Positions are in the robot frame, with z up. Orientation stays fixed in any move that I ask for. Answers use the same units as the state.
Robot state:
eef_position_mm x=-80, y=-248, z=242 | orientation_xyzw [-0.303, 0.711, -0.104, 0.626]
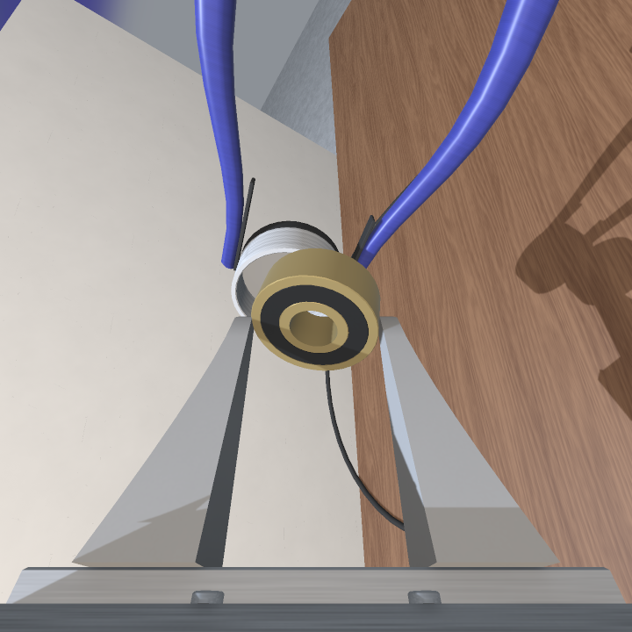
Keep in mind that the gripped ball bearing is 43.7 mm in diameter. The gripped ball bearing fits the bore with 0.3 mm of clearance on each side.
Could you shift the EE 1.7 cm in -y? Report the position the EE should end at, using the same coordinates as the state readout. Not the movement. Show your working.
Now at x=-80, y=-248, z=242
Move by x=0, y=-17, z=0
x: -80 + 0 = -80
y: -248 - 17 = -265
z: 242 + 0 = 242
Answer: x=-80, y=-265, z=242
